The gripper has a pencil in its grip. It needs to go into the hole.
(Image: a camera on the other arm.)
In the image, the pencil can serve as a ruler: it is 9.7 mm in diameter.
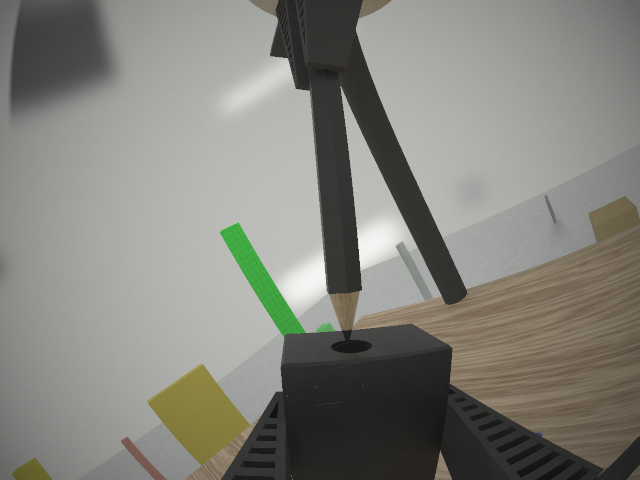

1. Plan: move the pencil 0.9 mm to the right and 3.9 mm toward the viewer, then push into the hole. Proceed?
Not yet. Swing the pencil's rear end 3 deg to the right, pivoting on its leading end. Then make that move, and push it straight in.
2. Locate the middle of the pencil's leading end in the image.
x=347, y=340
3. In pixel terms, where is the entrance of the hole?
x=351, y=346
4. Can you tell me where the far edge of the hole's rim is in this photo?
x=351, y=340
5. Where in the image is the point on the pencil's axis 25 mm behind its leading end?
x=340, y=246
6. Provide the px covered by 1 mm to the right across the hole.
4.0
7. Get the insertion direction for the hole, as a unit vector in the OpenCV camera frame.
[0.04, 1.00, -0.04]
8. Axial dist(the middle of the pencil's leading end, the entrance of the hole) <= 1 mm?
Yes
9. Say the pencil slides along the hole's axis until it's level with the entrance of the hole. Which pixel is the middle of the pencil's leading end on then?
x=347, y=341
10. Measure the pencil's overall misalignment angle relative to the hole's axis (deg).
3
